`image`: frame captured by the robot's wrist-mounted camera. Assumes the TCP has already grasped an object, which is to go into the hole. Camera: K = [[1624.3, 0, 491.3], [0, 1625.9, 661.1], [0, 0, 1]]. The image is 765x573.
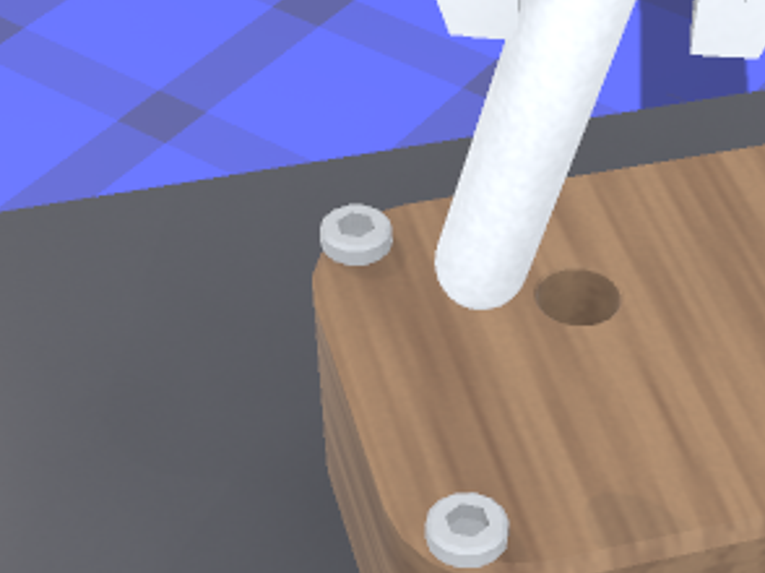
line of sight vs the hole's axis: 49°
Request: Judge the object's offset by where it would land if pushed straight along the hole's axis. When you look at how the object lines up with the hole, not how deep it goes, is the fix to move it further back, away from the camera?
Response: Yes
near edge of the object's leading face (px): (468, 309)
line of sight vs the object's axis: 50°
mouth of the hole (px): (578, 294)
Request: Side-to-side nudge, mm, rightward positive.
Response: 9.5 mm
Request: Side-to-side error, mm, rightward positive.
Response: -9.5 mm
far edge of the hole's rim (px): (579, 266)
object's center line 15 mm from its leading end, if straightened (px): (472, 141)
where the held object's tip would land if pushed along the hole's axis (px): (467, 390)
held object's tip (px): (469, 295)
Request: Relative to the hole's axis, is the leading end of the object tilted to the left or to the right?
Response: left
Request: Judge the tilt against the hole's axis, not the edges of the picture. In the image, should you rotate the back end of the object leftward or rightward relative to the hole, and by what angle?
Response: Leftward, 15°
